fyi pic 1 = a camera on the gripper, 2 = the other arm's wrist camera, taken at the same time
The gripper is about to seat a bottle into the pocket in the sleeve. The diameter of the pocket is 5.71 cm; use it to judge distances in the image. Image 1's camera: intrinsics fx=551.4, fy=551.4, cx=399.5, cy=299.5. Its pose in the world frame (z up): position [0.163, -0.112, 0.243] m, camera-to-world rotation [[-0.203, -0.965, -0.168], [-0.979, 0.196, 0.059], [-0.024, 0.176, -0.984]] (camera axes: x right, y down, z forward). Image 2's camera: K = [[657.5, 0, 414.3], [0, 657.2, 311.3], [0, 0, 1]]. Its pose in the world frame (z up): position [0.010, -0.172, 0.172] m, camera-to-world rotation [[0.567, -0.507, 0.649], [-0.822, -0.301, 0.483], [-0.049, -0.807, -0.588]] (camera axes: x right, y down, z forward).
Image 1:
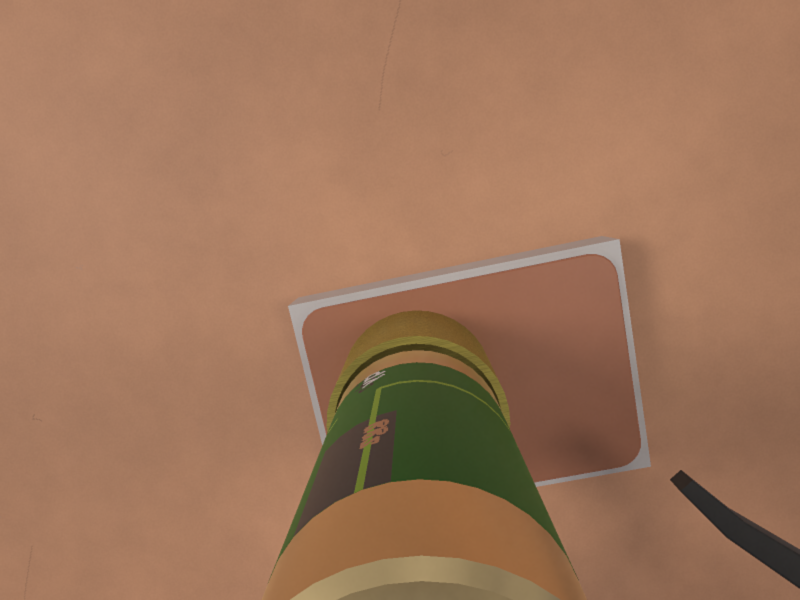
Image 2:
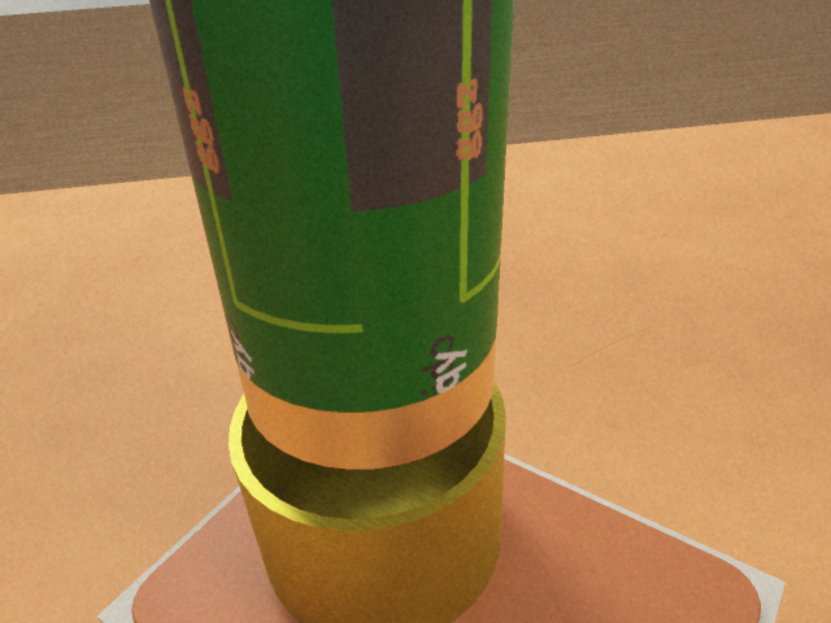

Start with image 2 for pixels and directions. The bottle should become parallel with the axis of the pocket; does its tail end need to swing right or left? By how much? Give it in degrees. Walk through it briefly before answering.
Leading end at (370, 381)
50 mm back along its center line: (351, 168)
If it were straight, that would be at (345, 170)
The difference has a component of 6.3 px right
At about 5.66 px/mm, that's 6.3 / 5.66 = 1.1 mm
Its tail end leans asin(1.1 / 50) = 1° that way, so its leading end points left
So: left, 1 degree
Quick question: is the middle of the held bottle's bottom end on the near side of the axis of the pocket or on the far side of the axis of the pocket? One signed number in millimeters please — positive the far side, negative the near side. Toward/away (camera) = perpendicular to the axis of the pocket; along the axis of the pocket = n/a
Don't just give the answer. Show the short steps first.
Image 2: leading end at (370, 381), pocket at (367, 413)
Image 1: leading end at (418, 430), pocket at (418, 425)
Let g be the gap along the axis, d the offset away from image 2's camera, and s the offset to the right in image 2
s ≈ 1.5 mm
In image 2 it looks 6.8 mm out along the axis: 0.72 g + 0.7 d = 6.8
In image 1 it looks 1.6 mm out along the axis: 0.39 g - 0.55 d - 0.74 s = 1.6
Solving: g = 8.4 mm, d = 1.0 mm
So: 1.0
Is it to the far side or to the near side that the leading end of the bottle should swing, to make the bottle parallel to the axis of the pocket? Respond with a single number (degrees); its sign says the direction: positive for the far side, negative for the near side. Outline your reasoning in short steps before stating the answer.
Leading end at (370, 381)
50 mm back along its center line: (351, 168)
If it were straight, that would be at (345, 170)
The difference has a component of 1.7 px to the far side
At about 2.3 px/mm, that's 1.7 / 2.3 = 0.7 mm
Its tail end leans asin(0.7 / 50) = 1° that way, so its leading end points to the near side
So: 1
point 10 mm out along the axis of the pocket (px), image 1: (418, 437)
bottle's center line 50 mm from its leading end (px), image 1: (420, 512)
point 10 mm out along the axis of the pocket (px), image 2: (363, 380)
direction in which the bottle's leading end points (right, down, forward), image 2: [0.03, 0.82, 0.57]
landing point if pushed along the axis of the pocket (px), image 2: (374, 409)
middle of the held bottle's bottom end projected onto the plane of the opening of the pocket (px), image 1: (418, 420)
